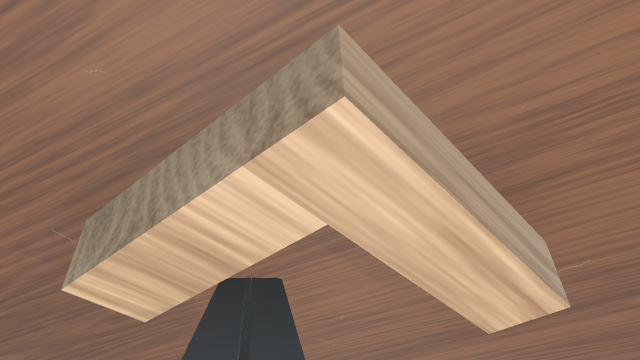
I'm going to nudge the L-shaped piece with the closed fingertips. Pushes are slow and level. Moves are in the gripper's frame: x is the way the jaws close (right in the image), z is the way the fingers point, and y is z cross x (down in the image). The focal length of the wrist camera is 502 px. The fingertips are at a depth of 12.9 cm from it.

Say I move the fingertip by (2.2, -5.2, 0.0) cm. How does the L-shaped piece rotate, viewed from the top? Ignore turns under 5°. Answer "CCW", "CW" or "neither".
CW
